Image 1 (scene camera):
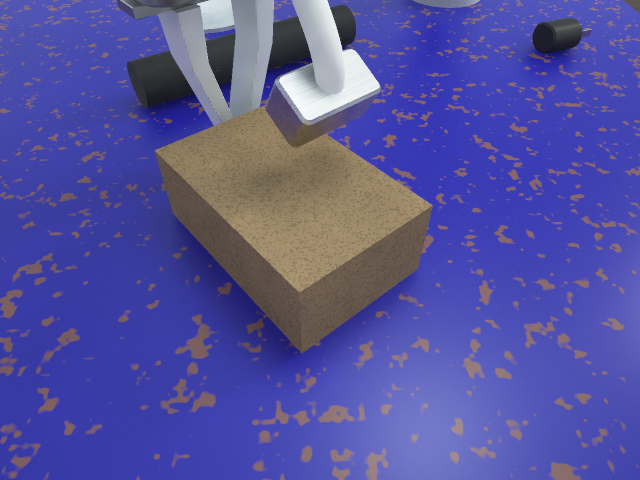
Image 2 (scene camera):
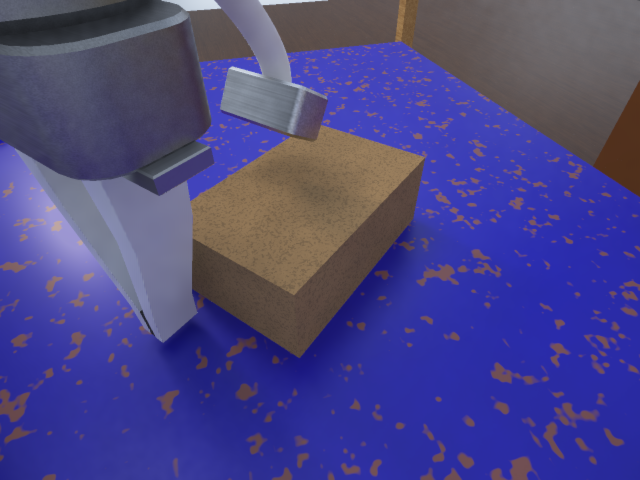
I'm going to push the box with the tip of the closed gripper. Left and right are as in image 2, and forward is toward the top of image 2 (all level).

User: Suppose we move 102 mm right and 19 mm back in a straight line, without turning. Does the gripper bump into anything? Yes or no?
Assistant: Yes
